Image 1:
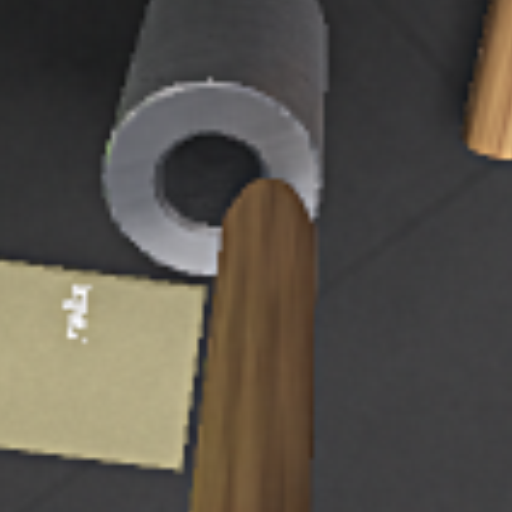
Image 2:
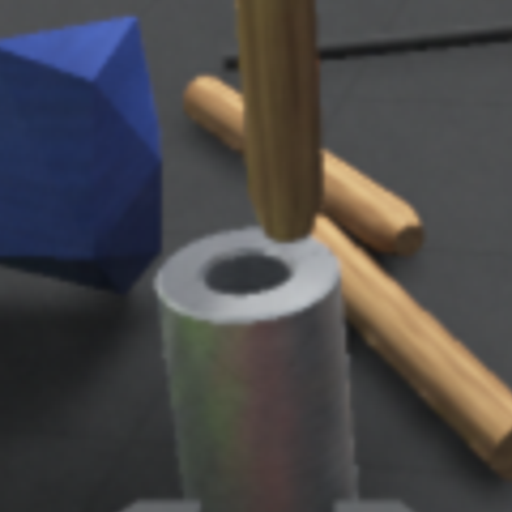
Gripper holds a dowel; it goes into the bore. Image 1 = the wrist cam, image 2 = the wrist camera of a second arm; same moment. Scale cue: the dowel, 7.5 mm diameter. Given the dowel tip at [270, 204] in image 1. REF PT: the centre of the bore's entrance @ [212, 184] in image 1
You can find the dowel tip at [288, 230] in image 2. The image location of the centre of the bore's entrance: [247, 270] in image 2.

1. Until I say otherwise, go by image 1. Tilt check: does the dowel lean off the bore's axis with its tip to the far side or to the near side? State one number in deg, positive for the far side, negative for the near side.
-3
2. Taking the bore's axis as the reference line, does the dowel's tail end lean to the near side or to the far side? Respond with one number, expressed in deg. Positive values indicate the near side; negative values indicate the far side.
-3
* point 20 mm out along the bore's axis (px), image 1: [192, 311]
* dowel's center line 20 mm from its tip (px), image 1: [261, 349]
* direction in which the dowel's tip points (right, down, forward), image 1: [0.00, -0.51, 0.86]
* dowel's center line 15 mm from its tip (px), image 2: [281, 95]
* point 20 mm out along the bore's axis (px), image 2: [228, 85]
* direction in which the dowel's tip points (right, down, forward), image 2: [0.03, 0.89, 0.45]
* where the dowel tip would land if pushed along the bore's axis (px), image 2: [291, 255]
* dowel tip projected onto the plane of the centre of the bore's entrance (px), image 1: [271, 188]
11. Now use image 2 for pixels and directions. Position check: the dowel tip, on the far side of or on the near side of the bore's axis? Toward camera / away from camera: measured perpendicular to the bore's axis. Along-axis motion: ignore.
far side
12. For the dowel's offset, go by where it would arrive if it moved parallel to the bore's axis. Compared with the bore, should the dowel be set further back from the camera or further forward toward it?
Further forward
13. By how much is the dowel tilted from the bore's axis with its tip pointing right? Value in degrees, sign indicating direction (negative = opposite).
-2
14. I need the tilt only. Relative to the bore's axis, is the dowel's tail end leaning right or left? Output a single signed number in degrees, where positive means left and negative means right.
-2
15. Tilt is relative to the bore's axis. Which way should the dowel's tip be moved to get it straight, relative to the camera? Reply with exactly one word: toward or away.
toward
